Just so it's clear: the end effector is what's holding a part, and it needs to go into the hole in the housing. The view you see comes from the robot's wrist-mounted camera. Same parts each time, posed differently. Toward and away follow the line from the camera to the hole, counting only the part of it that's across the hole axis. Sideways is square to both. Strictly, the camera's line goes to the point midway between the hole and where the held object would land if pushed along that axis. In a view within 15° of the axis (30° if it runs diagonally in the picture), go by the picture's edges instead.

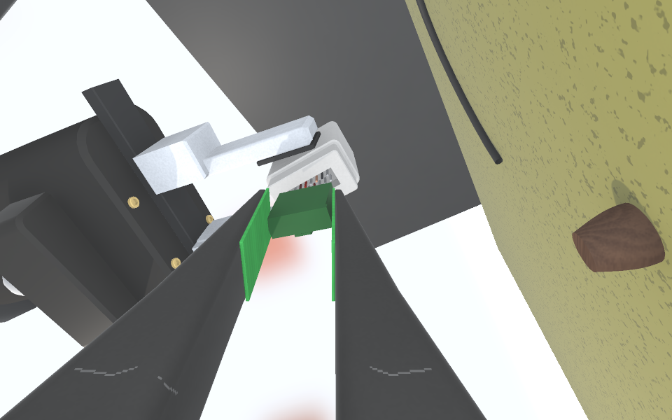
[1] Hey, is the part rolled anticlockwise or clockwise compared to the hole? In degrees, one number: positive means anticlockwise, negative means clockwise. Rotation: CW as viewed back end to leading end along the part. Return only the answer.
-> -14

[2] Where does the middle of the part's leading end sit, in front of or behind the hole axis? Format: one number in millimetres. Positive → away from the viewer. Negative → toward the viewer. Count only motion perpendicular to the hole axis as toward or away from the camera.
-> 1

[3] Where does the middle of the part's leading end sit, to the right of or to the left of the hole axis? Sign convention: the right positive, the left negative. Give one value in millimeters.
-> -1

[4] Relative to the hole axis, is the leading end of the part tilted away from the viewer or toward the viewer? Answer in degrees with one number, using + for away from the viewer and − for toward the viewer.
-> -5

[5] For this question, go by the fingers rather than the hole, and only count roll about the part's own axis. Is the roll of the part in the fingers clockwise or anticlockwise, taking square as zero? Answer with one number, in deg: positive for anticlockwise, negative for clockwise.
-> 16
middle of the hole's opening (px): (312, 188)

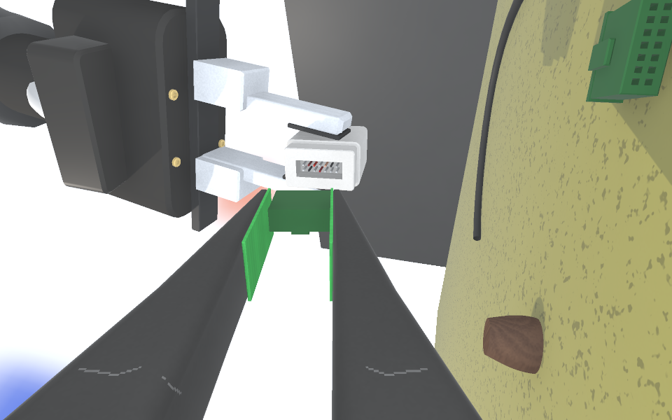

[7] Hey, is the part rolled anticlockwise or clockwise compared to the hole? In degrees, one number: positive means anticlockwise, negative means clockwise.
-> 0

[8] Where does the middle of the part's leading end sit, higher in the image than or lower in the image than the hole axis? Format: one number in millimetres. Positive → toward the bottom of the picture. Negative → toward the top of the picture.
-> 3

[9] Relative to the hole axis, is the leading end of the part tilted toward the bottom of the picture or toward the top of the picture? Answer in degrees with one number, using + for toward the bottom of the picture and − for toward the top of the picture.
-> 2

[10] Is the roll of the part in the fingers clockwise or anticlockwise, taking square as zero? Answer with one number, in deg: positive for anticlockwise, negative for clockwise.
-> 0
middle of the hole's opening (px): (318, 169)

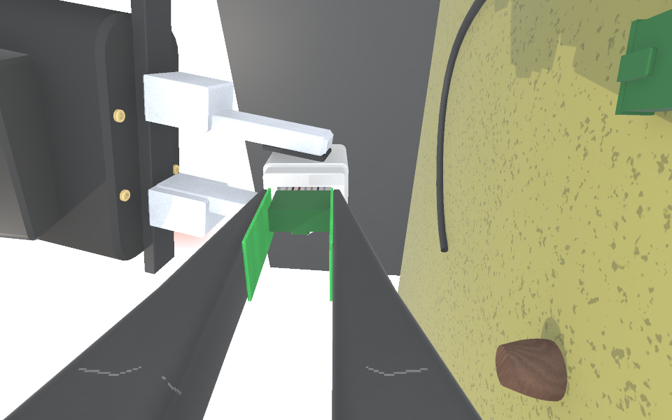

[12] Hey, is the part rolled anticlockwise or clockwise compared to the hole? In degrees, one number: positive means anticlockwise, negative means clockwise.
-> 0

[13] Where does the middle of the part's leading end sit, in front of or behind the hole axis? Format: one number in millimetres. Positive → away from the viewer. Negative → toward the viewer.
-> 0

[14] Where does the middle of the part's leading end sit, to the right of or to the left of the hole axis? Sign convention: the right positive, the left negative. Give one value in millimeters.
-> 0

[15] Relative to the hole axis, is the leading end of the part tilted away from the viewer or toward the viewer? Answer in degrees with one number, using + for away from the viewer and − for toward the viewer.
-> 0

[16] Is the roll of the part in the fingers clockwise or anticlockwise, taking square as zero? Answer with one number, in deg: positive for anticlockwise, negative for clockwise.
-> 0
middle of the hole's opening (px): (304, 196)

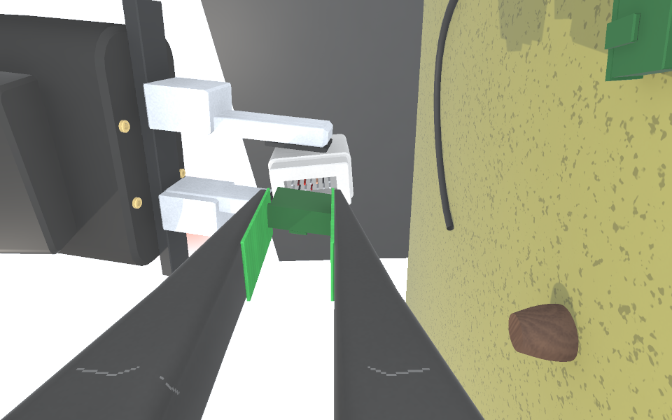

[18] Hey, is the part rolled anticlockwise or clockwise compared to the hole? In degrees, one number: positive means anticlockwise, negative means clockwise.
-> -14

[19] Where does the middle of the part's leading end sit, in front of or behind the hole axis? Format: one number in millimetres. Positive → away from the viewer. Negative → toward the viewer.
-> 2

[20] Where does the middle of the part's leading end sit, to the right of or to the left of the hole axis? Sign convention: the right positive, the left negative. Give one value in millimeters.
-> -2

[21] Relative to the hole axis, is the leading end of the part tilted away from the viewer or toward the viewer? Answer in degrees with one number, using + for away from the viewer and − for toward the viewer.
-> 1

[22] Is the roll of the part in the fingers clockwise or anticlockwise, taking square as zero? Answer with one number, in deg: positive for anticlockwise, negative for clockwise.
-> -9
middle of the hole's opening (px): (311, 187)

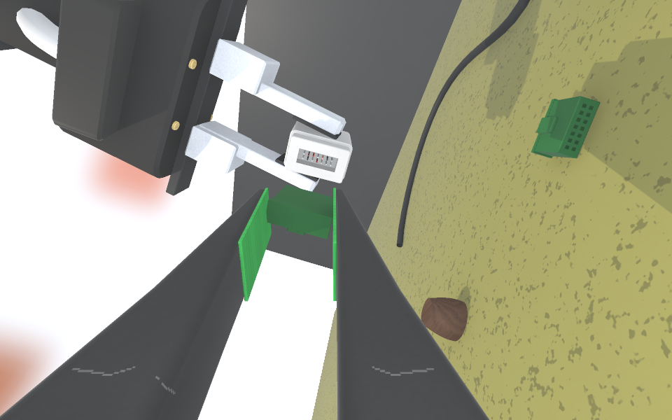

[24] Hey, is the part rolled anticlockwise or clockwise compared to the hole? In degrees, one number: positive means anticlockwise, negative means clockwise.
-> 2

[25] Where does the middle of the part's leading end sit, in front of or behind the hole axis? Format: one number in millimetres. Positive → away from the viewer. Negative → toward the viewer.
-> 0

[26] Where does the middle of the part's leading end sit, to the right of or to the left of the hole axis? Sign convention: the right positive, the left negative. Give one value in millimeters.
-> 0

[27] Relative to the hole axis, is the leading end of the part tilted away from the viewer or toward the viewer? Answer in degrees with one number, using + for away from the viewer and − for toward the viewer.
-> 0

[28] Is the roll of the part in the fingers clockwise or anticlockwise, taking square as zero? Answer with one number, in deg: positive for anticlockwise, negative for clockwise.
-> -13
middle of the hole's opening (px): (317, 160)

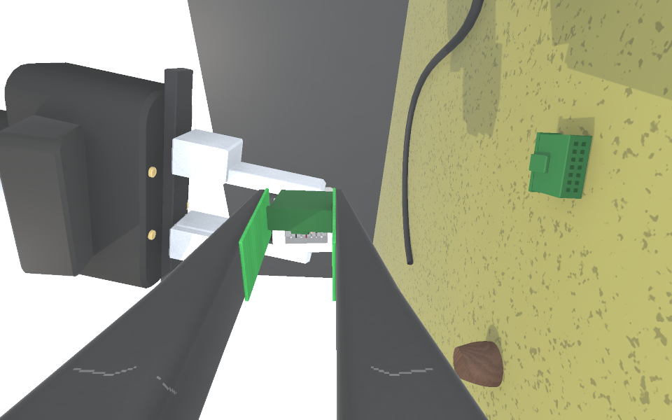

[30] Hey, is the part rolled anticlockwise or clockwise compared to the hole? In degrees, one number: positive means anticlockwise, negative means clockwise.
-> 2

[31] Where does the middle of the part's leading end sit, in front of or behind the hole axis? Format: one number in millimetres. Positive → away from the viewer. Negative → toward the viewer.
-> -31

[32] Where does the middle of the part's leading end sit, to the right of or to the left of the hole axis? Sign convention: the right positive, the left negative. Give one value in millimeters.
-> 2

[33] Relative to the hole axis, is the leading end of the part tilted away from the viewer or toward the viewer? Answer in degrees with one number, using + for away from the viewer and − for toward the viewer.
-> 1

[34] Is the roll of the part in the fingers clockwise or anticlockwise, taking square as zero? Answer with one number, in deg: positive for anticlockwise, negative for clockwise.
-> 0
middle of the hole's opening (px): (306, 236)

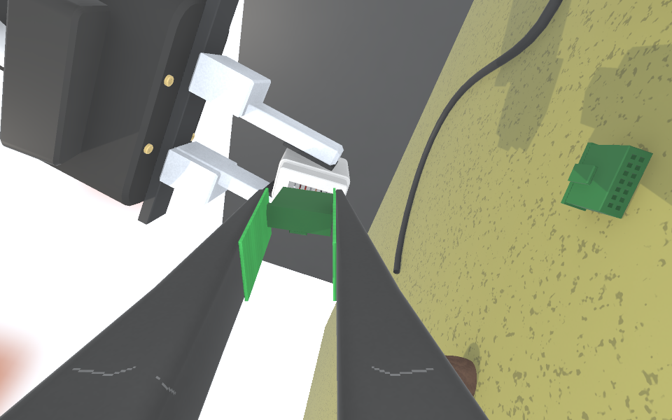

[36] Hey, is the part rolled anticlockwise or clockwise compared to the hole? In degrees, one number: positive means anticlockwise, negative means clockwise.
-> 11

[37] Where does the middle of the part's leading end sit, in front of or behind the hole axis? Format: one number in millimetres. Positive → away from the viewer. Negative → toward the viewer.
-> -8

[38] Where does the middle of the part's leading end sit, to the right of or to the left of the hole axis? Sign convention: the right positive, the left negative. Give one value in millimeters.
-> 0

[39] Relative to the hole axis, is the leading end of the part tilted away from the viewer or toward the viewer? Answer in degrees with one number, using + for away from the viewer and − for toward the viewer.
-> -2

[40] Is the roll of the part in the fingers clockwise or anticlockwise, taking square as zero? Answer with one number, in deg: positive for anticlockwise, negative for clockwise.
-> -6
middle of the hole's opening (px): (309, 195)

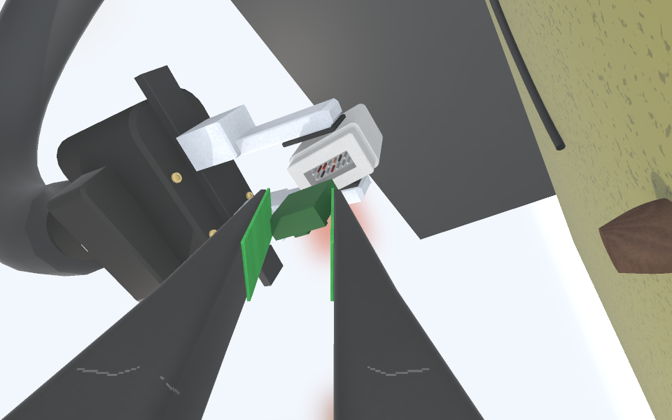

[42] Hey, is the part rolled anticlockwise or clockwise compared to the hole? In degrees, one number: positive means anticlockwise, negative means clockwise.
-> -3

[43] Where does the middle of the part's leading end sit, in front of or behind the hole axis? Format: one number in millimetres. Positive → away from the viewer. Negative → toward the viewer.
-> 5

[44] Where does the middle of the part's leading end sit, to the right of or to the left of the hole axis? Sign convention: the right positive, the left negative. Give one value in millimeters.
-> -1

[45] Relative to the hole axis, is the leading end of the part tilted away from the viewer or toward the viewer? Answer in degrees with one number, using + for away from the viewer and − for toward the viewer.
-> -10

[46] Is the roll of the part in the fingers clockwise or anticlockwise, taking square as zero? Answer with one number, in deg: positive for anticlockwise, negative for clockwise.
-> 31
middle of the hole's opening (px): (329, 170)
